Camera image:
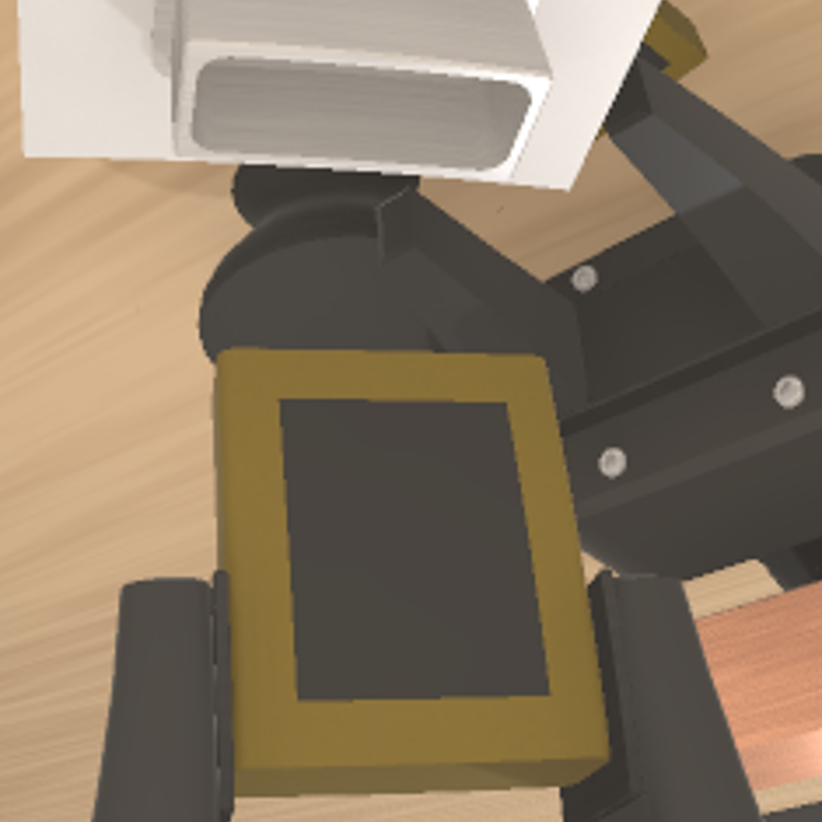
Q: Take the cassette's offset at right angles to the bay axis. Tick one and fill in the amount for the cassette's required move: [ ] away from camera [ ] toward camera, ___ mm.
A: Toward camera, 8.0 mm
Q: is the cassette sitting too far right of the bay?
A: no
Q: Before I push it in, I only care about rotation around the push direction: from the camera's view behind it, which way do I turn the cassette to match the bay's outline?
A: Clockwise
